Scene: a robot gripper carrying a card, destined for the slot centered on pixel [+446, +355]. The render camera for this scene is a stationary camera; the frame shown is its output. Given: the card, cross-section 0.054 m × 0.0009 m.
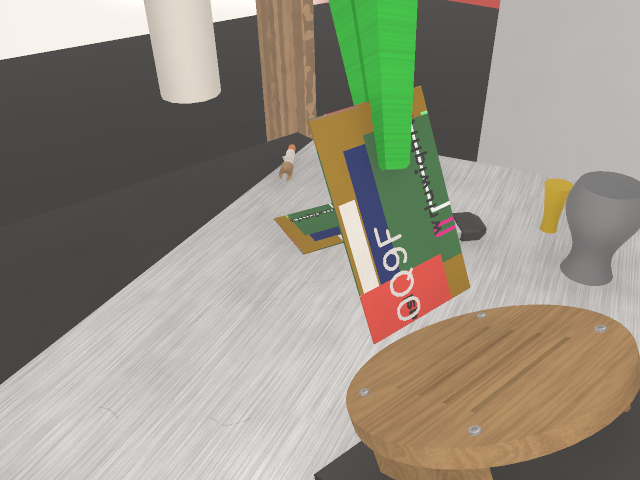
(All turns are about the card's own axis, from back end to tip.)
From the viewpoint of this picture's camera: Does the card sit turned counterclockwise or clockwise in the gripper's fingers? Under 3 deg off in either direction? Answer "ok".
ok
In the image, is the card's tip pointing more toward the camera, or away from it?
away
